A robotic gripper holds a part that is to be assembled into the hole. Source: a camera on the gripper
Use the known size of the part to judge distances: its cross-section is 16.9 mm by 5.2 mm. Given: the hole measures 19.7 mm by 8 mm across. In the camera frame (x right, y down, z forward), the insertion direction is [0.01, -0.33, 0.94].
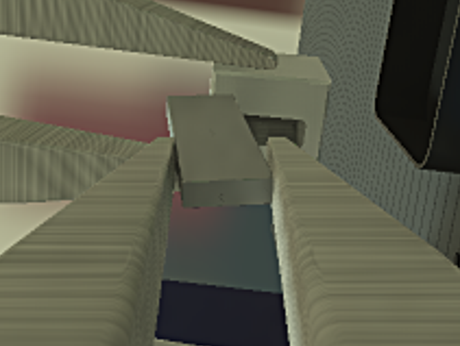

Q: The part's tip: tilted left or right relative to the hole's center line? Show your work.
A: Tip at (200,104)
50 mm back along its center line: (223,176)
If it were straight, that would be at (193,176)
The difference has a component of 30.0 px right
At about 5.21 px/mm, that's 30.0 / 5.21 = 5.8 mm
Its rear end leans asin(5.8 / 50) = 7° that way, so its tip points left
=> left
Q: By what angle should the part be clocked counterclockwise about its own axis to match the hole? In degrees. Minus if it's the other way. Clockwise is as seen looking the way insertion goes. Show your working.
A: Across its tip, its midline runs from (166,105) to (233,103)
Matched to the hole, that would run from (166,102) to (233,107)
So it's rolled about 6° counterclockwise
=> -6
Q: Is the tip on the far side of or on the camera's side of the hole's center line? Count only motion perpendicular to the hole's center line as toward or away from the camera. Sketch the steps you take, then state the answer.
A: Tip at (200,104), hole at (266,131)
Gap along the axis ≈ 1.1 mm
Pushed straight in, it lands at (200,103)
Its miss has a component of 31.3 px towards the camera
Scale that way ≈ 3.74 px/mm
Offset = 31.3 / 3.74 = 8.4 mm
=> camera's side
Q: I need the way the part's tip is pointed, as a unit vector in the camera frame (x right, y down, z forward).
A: [-0.11, -0.33, 0.94]
